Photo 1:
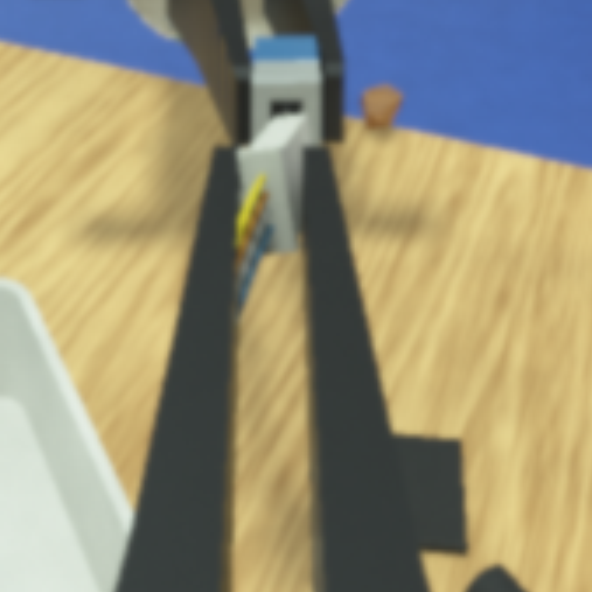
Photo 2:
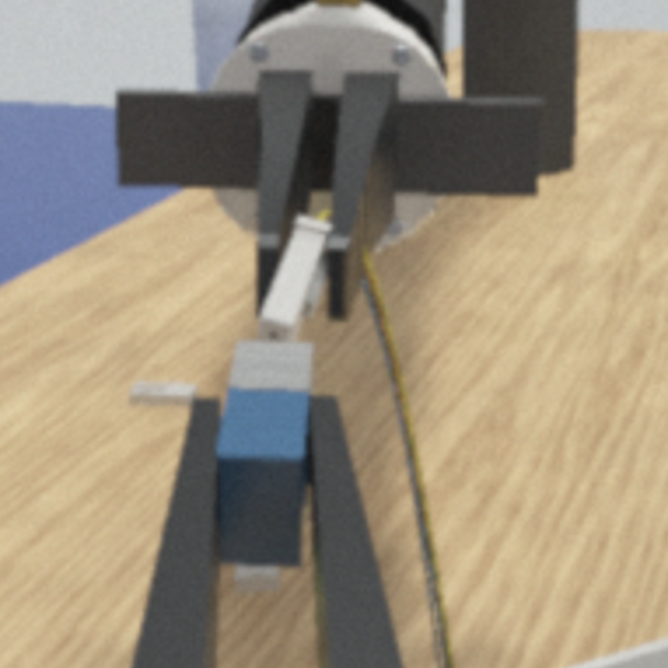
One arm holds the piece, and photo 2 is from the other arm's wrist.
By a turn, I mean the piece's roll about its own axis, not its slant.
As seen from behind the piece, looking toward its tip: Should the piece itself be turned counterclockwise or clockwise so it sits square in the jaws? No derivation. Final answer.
clockwise
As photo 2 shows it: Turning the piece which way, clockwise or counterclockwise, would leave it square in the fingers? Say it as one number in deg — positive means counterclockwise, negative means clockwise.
9.7
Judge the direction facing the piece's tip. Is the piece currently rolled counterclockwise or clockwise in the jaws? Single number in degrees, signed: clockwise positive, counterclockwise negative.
9.7
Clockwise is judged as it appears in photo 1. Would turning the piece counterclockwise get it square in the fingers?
no
